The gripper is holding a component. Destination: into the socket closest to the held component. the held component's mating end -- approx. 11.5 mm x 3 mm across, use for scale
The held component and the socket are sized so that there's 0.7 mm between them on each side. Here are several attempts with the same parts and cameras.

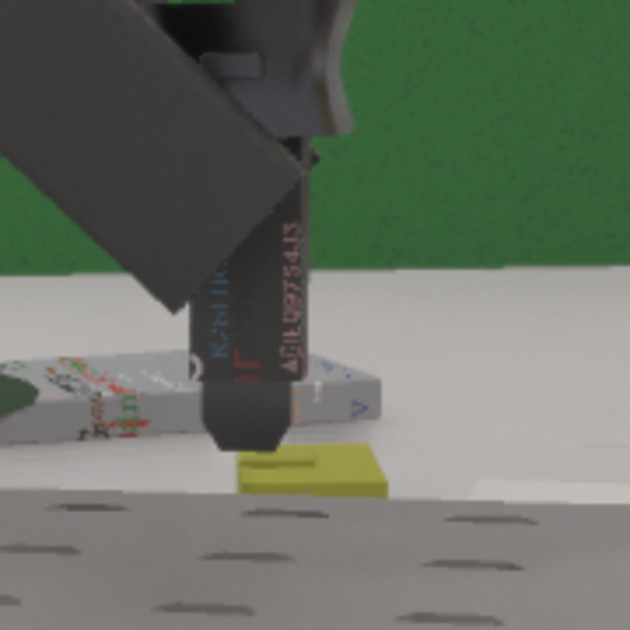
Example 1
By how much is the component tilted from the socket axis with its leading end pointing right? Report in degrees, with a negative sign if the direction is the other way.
0
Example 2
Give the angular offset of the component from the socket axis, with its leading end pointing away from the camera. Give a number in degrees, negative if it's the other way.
0
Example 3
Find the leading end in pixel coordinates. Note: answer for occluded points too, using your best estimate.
(248, 450)
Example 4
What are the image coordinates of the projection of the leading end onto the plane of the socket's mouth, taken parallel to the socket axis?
(248, 556)

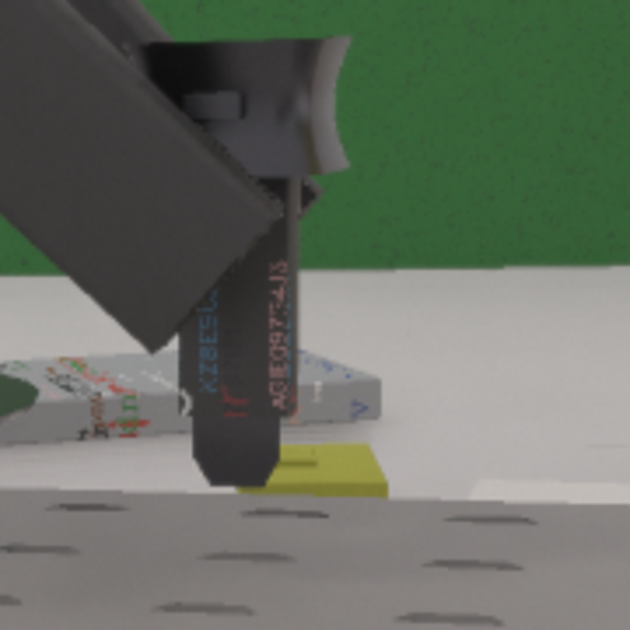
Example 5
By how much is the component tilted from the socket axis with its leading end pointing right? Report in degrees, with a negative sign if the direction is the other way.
0
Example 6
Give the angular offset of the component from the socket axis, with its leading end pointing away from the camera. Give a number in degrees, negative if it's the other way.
0
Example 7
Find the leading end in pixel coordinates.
(238, 486)
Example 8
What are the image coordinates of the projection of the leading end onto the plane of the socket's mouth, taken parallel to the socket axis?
(238, 559)

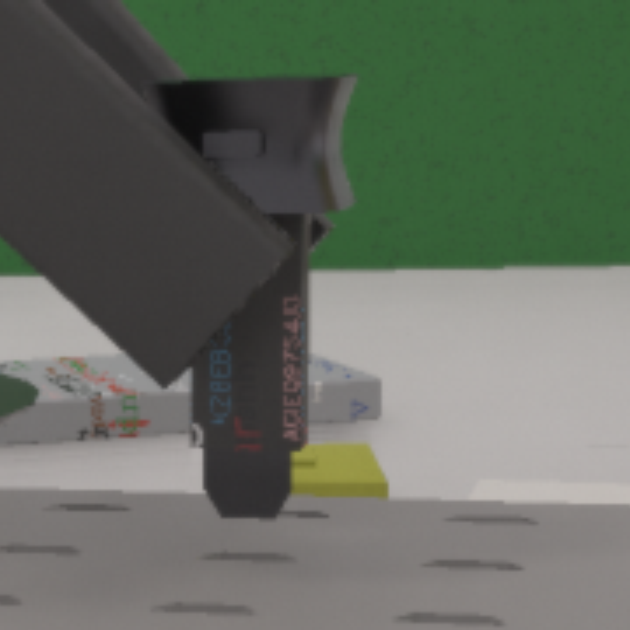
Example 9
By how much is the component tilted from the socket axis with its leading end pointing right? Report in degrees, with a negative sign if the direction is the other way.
0
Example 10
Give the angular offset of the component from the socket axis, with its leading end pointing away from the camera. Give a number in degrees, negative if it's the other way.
0
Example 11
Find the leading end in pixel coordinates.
(249, 517)
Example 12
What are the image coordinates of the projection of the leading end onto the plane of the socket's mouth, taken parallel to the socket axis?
(249, 556)

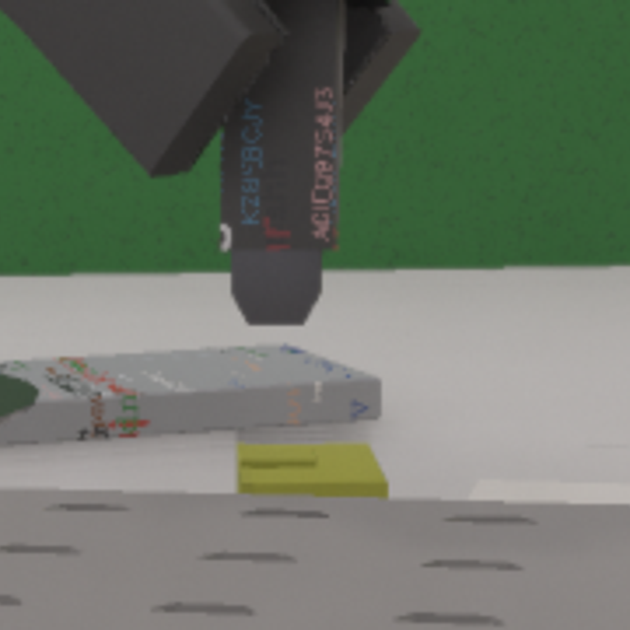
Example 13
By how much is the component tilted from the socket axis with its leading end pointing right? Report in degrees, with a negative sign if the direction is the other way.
-1
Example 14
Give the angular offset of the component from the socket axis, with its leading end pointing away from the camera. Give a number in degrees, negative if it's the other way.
-6
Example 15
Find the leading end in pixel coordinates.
(276, 325)
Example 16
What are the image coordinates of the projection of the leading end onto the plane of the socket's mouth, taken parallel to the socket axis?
(275, 548)

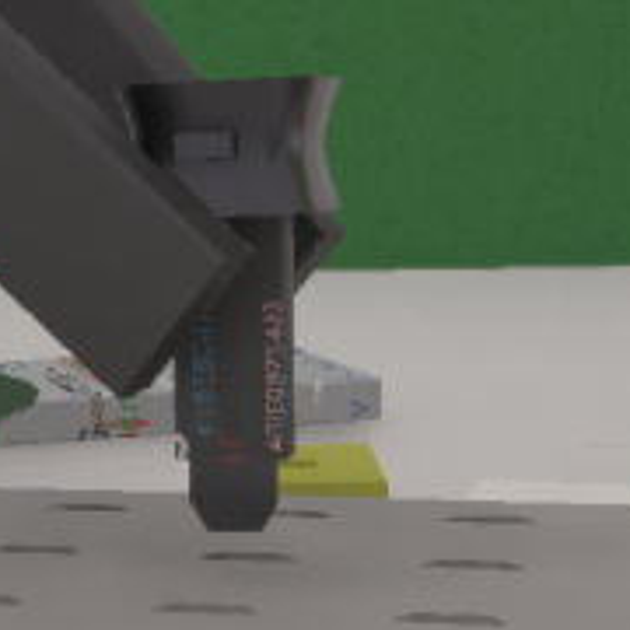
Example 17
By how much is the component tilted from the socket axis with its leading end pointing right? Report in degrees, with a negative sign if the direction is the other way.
1
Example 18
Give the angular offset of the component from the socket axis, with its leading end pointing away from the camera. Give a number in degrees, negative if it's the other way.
-3
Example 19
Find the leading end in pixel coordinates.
(236, 530)
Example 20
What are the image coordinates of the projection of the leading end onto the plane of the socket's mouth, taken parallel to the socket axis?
(236, 569)

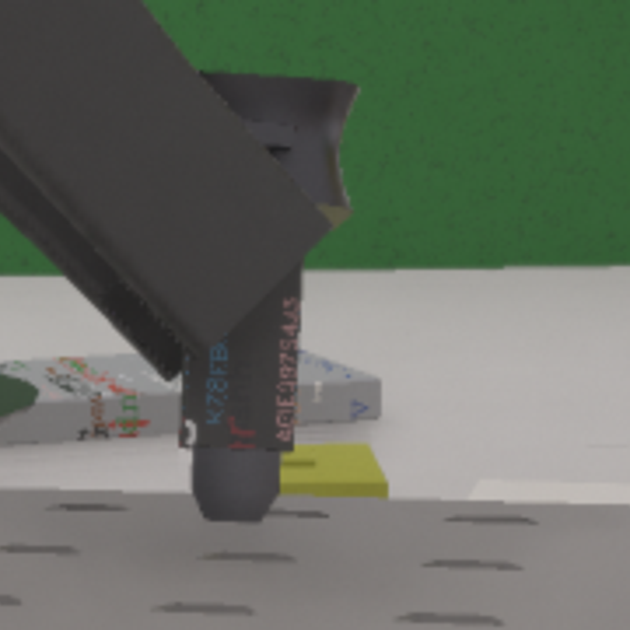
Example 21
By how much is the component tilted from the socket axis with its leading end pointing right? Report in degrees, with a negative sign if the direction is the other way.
-3
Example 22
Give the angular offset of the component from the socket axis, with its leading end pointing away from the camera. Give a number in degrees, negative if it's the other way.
-14
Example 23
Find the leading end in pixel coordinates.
(231, 521)
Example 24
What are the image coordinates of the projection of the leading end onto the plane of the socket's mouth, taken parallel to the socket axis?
(231, 557)

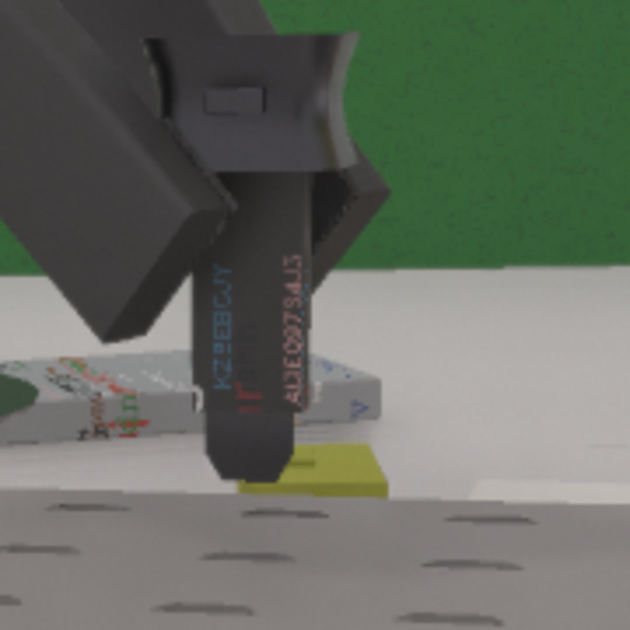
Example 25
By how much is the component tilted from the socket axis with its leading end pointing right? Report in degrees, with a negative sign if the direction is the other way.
0
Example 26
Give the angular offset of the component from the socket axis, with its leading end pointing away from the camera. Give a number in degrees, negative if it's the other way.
0
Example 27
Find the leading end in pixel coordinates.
(250, 480)
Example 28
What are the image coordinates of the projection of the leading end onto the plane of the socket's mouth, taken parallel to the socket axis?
(250, 557)

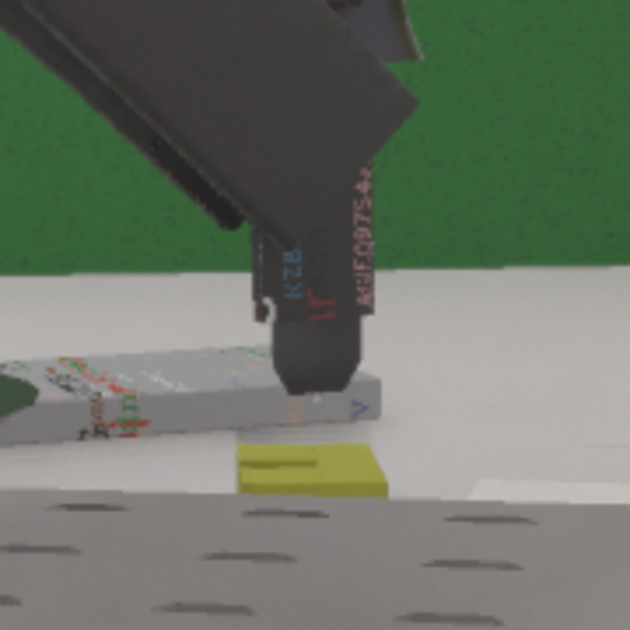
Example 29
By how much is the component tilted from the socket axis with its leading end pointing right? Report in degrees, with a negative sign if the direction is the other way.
2
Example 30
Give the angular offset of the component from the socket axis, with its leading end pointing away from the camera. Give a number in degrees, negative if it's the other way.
0
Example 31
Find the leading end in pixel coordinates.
(315, 392)
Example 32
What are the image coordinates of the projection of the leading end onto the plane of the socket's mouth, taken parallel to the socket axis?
(313, 558)
